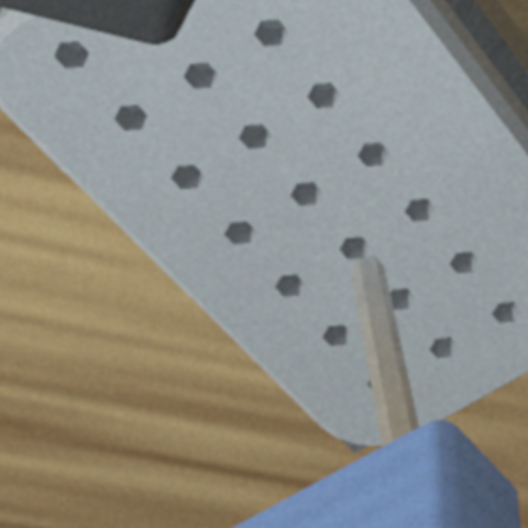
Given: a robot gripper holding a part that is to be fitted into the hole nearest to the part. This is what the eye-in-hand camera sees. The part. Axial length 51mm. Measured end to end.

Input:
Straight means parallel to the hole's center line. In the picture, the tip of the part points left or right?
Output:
left

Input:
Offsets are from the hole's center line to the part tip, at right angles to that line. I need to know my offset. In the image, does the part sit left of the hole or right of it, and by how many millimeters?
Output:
Left of it, 0.8 mm

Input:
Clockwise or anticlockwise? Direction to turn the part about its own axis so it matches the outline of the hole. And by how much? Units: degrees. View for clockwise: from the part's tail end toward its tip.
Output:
1 degree clockwise

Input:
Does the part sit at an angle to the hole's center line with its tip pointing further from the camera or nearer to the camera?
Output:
Further

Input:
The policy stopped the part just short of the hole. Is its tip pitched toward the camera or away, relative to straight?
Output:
Its tip is pitched away from the camera.

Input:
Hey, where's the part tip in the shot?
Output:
(367, 267)

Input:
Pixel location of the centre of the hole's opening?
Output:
(373, 154)

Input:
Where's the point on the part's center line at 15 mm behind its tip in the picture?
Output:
(387, 367)

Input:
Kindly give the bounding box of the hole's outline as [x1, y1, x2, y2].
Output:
[358, 142, 388, 166]

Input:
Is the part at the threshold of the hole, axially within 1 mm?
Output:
No

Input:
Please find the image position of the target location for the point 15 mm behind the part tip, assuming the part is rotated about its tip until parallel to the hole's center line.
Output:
(368, 377)

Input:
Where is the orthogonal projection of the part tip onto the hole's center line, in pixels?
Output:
(375, 263)

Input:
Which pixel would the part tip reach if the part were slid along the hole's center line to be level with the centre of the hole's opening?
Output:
(366, 158)
